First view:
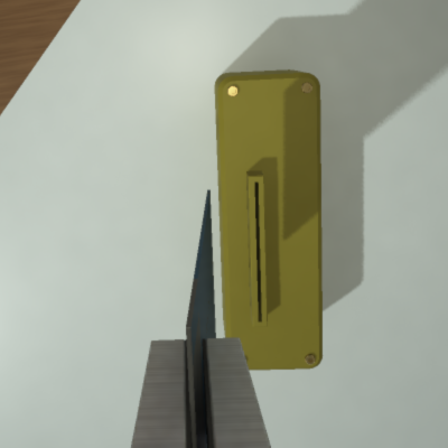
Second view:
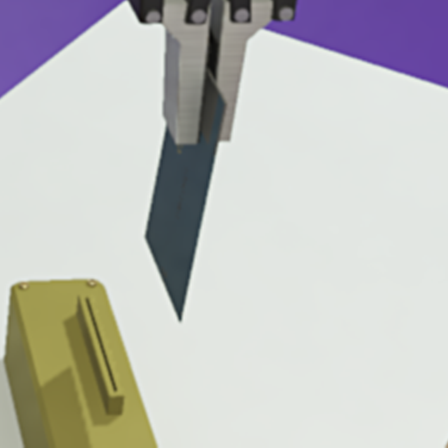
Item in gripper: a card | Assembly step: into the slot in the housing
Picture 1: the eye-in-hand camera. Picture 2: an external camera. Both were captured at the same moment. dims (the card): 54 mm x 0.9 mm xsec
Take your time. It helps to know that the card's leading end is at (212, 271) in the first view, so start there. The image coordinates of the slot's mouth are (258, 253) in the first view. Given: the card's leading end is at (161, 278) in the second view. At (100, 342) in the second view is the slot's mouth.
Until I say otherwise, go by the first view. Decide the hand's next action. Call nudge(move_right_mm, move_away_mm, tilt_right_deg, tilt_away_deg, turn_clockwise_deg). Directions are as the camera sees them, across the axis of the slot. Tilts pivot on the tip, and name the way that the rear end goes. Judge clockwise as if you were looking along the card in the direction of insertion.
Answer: nudge(16.8, 8.6, 4, -1, 0)
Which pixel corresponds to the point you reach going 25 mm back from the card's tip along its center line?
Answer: (208, 308)
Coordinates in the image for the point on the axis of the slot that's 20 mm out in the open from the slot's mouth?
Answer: (264, 273)
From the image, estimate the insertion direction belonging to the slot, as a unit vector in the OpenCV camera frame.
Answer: [0.04, -0.16, 0.99]
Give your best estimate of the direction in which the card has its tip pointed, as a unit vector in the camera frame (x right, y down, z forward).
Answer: [0.11, -0.20, 0.97]
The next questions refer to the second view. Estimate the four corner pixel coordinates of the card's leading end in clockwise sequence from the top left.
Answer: (144, 239), (146, 239), (180, 321), (178, 321)
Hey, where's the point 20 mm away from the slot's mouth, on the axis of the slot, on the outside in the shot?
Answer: (105, 298)
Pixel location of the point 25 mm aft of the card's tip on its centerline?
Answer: (173, 219)
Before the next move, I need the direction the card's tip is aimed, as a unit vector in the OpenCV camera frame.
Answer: [-0.15, 0.90, 0.42]
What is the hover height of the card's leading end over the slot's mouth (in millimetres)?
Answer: 32.0 mm
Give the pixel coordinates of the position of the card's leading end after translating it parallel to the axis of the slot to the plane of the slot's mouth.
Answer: (152, 350)
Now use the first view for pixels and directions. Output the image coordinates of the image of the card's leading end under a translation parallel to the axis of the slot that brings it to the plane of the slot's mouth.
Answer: (209, 239)
